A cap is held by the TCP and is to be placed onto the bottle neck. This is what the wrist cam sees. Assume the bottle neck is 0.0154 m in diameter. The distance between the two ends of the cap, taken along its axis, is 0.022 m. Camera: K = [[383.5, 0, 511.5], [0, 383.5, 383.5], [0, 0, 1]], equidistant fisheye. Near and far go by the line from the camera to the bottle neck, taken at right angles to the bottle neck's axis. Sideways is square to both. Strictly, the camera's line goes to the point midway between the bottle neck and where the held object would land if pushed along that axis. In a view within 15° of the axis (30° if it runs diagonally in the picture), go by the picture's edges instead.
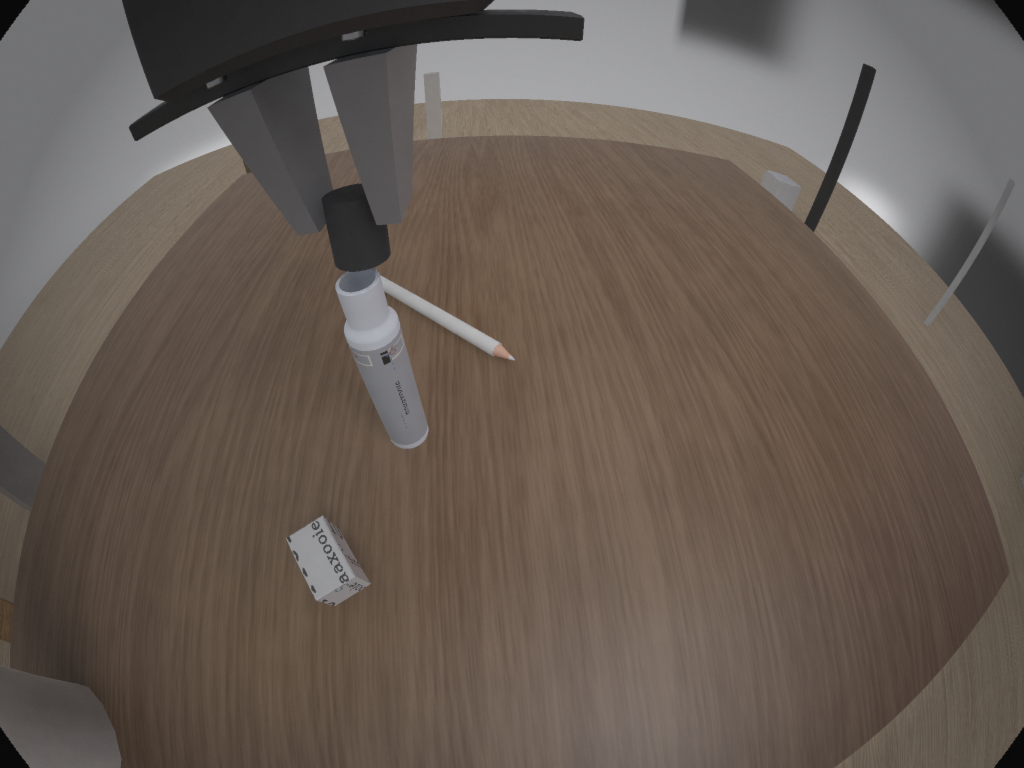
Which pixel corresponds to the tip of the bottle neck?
[357, 280]
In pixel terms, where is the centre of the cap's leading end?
[362, 257]
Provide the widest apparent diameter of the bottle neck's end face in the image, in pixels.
47 px
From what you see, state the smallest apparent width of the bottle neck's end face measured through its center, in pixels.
26 px
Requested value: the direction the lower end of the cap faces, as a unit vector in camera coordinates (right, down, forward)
[-0.05, 0.69, 0.72]
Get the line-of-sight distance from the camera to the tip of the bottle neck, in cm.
12.9 cm
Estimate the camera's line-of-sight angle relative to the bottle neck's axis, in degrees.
56°
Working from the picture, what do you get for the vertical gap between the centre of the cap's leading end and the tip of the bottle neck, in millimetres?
6 mm
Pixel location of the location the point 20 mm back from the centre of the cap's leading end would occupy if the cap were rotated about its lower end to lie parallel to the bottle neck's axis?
[349, 202]
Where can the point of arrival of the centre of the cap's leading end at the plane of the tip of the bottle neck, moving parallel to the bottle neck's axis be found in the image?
[366, 273]
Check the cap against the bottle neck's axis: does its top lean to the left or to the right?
right
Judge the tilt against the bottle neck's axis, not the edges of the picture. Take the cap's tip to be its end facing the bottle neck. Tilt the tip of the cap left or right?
Right
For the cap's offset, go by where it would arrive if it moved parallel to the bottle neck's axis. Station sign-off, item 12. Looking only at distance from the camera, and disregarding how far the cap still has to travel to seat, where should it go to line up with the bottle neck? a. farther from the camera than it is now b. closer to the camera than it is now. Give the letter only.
b
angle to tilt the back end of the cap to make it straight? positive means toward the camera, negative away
+5°
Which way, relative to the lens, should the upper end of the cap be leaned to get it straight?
Toward the lens
